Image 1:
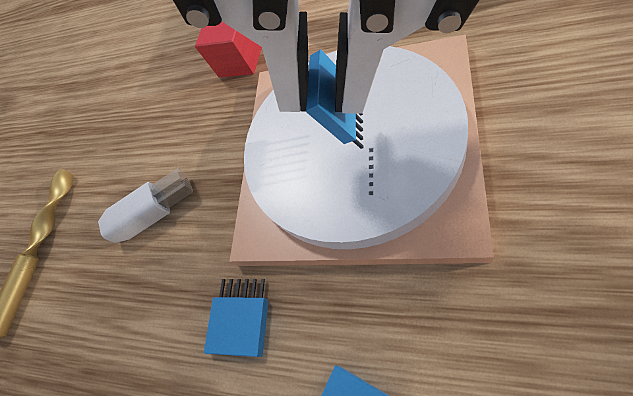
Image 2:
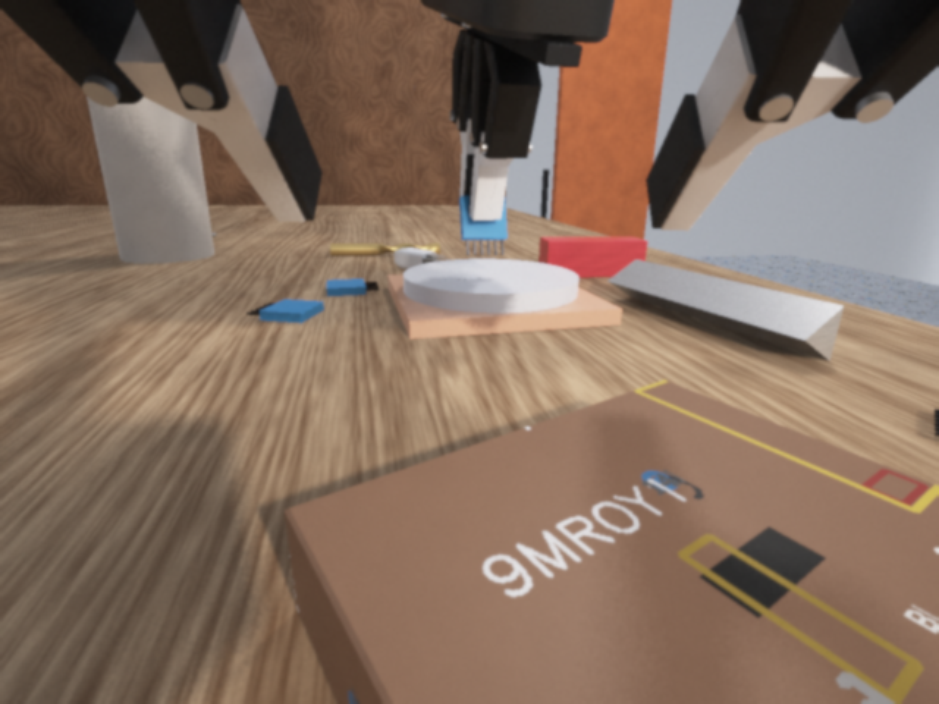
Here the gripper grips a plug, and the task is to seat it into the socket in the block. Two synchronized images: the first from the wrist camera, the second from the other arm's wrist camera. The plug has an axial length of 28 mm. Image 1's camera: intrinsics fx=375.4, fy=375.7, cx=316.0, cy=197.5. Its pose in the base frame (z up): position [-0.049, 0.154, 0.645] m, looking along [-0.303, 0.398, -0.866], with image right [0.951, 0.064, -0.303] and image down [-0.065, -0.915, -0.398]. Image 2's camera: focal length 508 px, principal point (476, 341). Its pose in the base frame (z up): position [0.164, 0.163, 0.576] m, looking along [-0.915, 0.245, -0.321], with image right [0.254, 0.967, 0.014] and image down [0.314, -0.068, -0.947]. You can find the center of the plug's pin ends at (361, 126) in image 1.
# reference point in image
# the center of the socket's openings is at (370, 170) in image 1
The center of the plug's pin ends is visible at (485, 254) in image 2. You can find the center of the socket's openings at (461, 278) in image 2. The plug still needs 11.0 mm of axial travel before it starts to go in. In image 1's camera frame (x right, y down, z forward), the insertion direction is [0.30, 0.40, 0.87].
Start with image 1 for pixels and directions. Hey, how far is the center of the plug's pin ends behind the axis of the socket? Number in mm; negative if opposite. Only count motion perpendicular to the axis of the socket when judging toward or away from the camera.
11.9

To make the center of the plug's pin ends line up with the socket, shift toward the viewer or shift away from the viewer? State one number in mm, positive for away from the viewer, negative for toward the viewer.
-11.9
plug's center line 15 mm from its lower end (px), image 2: (483, 223)
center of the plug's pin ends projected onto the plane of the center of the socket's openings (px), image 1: (367, 142)
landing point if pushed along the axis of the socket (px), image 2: (485, 277)
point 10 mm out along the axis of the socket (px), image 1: (365, 157)
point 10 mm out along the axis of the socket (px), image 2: (461, 258)
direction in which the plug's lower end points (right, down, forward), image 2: [0.06, 1.00, -0.01]

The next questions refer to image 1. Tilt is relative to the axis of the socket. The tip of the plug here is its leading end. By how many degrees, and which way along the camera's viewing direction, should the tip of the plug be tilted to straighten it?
7° away from the camera

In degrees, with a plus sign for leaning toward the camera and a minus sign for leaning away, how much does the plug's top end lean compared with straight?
-7°

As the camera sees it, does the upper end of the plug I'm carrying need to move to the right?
Yes

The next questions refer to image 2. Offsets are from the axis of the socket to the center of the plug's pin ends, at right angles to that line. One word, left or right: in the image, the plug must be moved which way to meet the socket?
left

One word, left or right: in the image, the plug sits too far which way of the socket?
right

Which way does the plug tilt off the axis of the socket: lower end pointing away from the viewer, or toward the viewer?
toward

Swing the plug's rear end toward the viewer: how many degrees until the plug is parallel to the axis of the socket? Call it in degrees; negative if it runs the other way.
19
